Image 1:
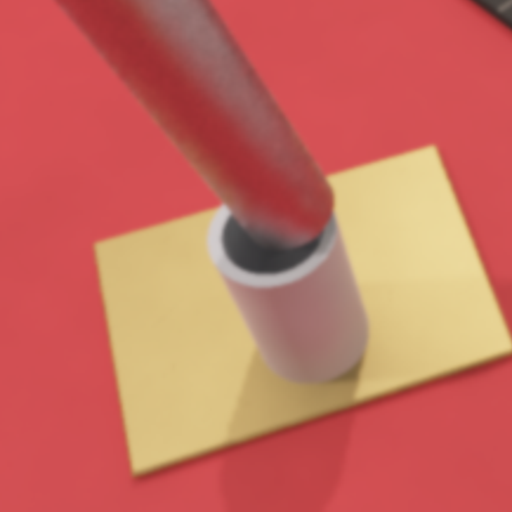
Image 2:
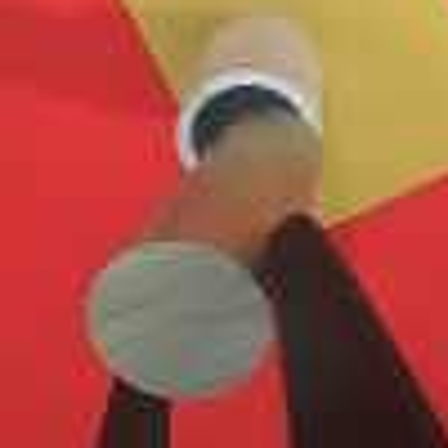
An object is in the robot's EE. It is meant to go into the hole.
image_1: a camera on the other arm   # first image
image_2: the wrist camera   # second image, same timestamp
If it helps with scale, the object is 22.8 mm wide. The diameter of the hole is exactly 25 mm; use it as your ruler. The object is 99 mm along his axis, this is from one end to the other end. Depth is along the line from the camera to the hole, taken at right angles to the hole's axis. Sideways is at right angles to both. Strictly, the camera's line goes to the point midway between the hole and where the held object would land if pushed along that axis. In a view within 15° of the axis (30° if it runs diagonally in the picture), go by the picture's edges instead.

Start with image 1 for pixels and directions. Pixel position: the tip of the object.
(290, 208)

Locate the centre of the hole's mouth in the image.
(272, 231)

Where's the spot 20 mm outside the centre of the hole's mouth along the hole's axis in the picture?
(252, 181)

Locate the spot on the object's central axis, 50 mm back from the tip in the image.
(192, 76)

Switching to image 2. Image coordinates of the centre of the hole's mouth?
(248, 137)

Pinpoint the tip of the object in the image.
(270, 157)

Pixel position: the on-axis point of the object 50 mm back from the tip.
(236, 220)

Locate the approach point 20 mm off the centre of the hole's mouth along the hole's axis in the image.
(242, 171)

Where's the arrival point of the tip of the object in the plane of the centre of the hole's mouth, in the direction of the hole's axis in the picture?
(271, 152)

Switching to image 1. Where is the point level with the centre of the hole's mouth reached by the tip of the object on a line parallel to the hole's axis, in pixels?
(292, 216)

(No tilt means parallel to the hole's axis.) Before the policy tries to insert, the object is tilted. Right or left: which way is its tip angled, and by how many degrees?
Right, 10 degrees

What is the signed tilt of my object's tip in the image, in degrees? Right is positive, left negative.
10°

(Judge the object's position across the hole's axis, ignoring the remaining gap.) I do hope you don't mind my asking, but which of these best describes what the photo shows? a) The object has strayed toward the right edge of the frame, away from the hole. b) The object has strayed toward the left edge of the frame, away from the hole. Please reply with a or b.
a

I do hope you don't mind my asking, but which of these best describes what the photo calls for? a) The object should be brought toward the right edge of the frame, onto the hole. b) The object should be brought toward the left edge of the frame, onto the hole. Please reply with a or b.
b

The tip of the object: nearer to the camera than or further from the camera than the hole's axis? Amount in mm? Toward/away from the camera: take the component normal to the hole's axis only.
Further, 2.4 mm

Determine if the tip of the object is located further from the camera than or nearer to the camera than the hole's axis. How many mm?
Further, 2.4 mm

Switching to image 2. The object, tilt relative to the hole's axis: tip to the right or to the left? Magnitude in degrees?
Right, 5°
